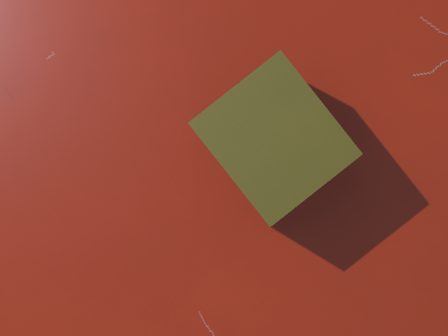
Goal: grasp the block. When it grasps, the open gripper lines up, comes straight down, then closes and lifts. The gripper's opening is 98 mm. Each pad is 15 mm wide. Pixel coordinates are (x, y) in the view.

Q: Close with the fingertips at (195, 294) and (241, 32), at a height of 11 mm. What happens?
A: It slips out as the fingers close.
